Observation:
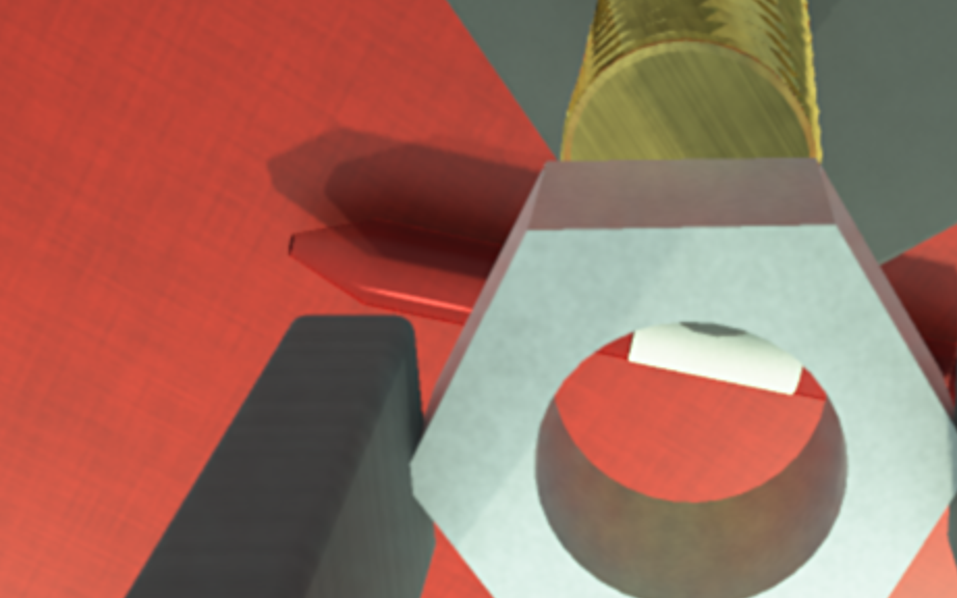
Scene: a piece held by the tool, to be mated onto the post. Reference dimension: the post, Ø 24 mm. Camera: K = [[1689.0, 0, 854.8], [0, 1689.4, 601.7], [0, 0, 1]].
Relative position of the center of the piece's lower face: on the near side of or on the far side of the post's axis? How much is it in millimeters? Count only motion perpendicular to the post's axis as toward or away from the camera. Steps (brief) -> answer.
Leading end at x=691, y=377, post at x=691, y=170
Gap along the axis ≈ 14.8 mm
Pushed straight on, it lands at x=695, y=302
Its miss has a component of 131.2 px to the far side
Scale that way ≈ 10.03 px/mm
Offset = 131.2 / 10.03 = 13.1 mm
Final answer: Far side, 13.1 mm
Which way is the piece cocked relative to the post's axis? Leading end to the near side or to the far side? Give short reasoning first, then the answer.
Leading end at x=691, y=377
20 mm back along its center line: x=692, y=469
If it were straight, that would be at x=683, y=499
The difference has a component of 29.1 px to the near side
At about 10.85 px/mm, that's 29.1 / 10.85 = 2.7 mm
Its tail end leans asin(2.7 / 20) = 8° that way, so its leading end points to the far side
Final answer: Far side
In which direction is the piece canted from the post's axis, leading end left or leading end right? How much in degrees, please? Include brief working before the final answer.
Leading end at x=691, y=377
20 mm back along its center line: x=692, y=469
If it were straight, that would be at x=683, y=499
The difference has a component of 7.0 px right
At about 12.84 px/mm, that's 7.0 / 12.84 = 0.5 mm
Its tail end leans asin(0.5 / 20) = 1° that way, so its leading end points left
Final answer: Left, 1°
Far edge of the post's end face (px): x=683, y=280
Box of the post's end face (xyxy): [570, 51, 809, 279]
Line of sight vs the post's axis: 22°
